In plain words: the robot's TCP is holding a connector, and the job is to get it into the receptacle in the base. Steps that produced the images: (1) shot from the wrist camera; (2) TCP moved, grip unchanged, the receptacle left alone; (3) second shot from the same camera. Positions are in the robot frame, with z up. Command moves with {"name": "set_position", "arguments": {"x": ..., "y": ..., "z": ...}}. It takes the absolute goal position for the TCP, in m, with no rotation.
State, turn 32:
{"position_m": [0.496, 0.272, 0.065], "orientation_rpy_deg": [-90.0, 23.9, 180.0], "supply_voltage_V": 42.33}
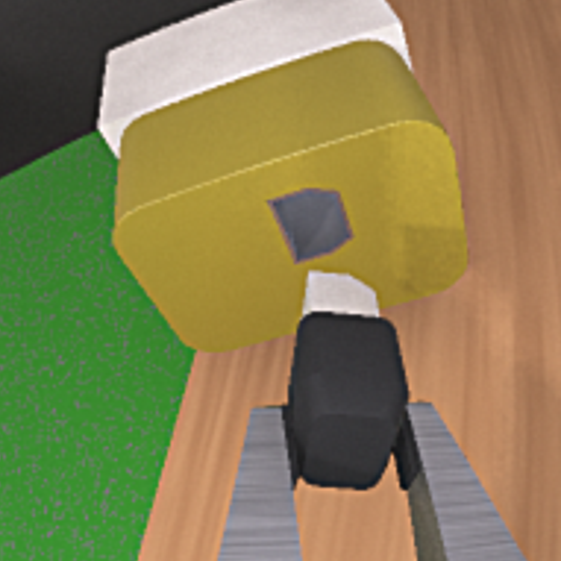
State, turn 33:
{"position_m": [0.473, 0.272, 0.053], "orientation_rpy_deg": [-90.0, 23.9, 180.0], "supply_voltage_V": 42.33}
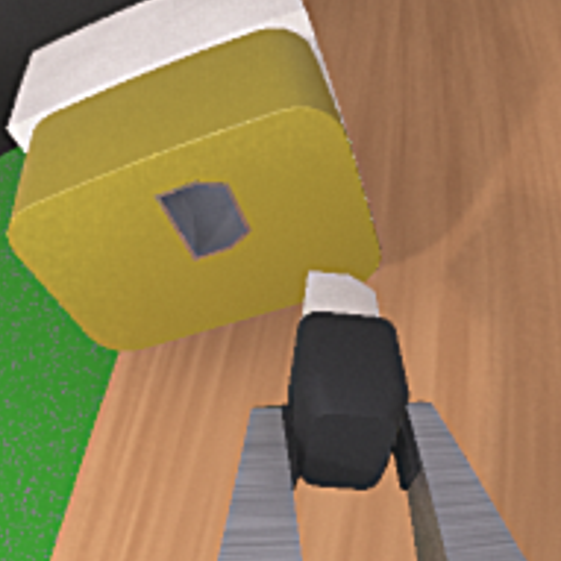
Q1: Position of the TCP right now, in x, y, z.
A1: [0.473, 0.272, 0.053]

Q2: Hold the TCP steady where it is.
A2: {"name": "set_position", "arguments": {"x": 0.473, "y": 0.272, "z": 0.053}}
